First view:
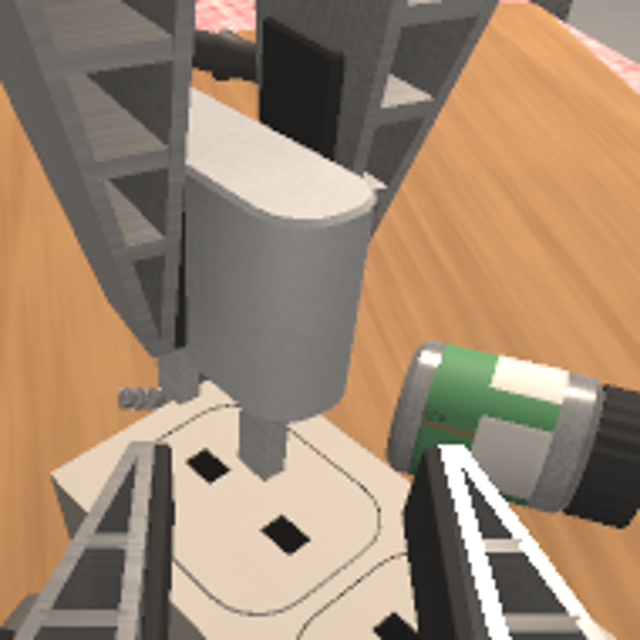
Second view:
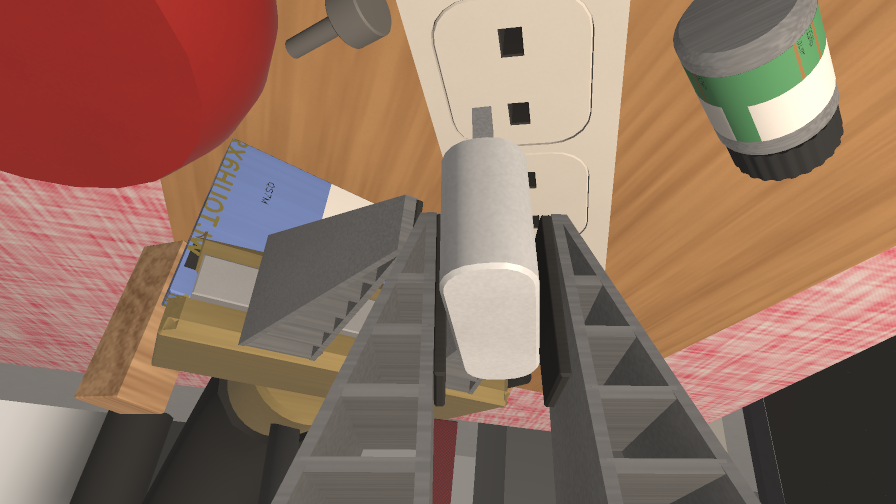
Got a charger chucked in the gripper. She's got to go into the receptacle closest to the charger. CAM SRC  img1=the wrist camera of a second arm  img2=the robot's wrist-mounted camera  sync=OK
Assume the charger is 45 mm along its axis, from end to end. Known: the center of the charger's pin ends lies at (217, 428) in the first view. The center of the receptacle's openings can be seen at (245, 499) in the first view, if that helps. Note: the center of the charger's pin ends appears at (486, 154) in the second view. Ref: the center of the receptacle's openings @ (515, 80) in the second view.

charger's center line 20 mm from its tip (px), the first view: (219, 321)
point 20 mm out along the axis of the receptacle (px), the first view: (243, 423)
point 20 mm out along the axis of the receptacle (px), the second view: (512, 140)
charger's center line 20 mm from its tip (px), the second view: (490, 223)
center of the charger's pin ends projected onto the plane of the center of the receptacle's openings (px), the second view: (492, 84)
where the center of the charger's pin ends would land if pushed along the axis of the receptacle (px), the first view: (223, 517)
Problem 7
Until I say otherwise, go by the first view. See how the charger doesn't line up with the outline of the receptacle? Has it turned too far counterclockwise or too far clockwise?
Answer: clockwise
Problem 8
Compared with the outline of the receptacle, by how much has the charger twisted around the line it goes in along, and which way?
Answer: Clockwise, 3°.
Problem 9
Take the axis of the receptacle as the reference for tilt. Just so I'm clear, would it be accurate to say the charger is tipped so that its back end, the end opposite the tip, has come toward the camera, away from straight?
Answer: No
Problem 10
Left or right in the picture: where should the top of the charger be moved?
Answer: Left
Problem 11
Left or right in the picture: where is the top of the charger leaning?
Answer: Right
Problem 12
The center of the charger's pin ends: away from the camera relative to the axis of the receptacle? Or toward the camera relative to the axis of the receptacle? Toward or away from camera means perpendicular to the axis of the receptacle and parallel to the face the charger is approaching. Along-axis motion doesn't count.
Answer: toward
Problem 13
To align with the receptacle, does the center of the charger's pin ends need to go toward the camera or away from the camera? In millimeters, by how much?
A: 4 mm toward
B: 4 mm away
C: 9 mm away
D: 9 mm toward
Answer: B
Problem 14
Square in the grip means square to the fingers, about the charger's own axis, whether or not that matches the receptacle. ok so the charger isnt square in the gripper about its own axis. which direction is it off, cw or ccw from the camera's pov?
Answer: ccw
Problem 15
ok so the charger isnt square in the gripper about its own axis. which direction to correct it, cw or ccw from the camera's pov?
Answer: cw
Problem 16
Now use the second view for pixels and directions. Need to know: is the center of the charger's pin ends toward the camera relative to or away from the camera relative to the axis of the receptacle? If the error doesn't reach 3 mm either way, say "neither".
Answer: neither
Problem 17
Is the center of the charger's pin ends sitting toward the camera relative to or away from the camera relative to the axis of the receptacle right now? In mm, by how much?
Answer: 2 mm away
